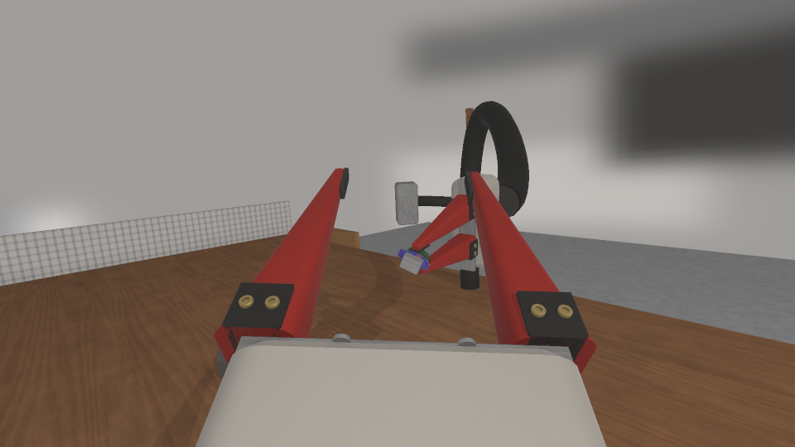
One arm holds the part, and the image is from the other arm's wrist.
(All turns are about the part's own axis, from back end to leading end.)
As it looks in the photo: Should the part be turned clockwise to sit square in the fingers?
No
